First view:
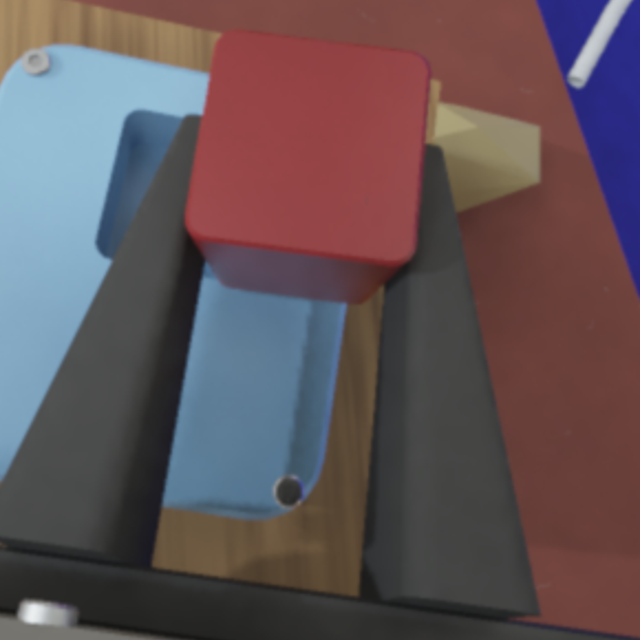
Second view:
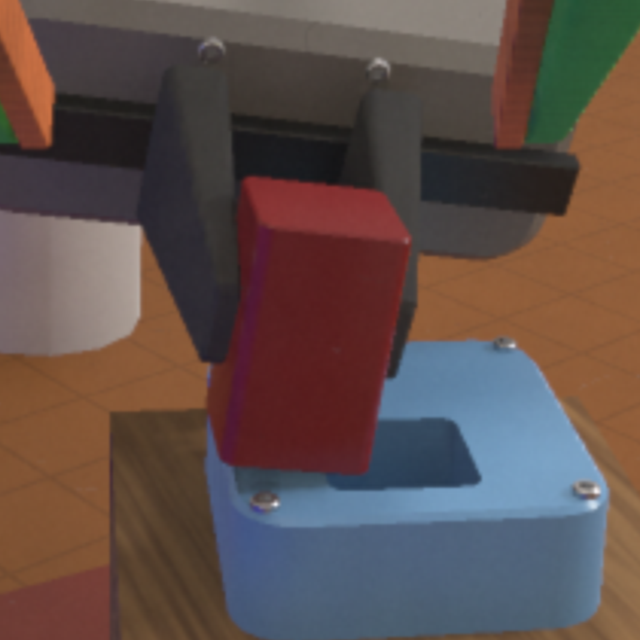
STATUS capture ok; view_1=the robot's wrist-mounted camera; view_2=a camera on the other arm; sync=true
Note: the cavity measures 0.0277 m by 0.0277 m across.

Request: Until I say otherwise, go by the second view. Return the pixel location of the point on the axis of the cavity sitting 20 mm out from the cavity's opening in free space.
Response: x=399, y=351
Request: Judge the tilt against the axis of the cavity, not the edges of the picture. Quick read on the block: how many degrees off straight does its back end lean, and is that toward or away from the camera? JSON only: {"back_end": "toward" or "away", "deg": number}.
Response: {"back_end": "away", "deg": 2}
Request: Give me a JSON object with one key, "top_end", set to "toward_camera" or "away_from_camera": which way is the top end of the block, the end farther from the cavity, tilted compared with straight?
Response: {"top_end": "away_from_camera"}
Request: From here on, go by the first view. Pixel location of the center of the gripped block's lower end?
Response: x=301, y=220
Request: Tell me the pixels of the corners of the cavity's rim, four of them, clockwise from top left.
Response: x=127, y=105, x=277, y=136, x=250, y=286, x=91, y=256
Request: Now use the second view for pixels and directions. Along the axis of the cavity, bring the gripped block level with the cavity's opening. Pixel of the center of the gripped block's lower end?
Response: x=283, y=453
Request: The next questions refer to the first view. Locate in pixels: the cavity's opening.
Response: x=187, y=194
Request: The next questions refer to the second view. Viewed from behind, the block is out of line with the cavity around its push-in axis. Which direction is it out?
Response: Counterclockwise
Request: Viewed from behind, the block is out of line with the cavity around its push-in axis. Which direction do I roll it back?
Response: Clockwise
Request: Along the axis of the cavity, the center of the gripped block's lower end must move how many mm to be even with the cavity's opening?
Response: 3.1 mm
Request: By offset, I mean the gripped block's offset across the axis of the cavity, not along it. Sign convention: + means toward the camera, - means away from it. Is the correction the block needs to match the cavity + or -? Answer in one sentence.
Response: The correction is -.
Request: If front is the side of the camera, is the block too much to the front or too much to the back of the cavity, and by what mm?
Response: Too much to the front, 1.9 mm.
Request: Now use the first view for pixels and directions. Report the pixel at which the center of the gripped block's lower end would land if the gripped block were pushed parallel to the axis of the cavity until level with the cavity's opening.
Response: x=298, y=223
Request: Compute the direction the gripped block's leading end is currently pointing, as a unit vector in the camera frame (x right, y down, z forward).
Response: [-0.01, 0.27, 0.96]
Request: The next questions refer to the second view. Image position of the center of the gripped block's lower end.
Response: x=284, y=438
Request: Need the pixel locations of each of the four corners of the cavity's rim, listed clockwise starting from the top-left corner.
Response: x=310, y=422, x=454, y=417, x=485, y=485, x=330, y=492
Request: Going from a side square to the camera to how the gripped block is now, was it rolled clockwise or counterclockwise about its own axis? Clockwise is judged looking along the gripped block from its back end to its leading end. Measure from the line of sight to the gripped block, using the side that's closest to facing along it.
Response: Counterclockwise
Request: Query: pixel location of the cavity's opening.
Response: x=395, y=452
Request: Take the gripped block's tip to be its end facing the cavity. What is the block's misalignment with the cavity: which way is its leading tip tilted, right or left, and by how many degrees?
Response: Left, 8 degrees
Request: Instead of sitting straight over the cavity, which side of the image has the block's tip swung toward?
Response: Left
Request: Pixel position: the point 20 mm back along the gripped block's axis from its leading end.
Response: x=302, y=336
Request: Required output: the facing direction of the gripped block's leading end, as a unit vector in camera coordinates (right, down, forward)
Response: [-0.17, 0.96, 0.24]
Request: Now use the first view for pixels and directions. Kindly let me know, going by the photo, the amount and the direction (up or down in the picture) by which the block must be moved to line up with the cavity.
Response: Up, 4.7 mm
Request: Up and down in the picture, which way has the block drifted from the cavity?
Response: Down
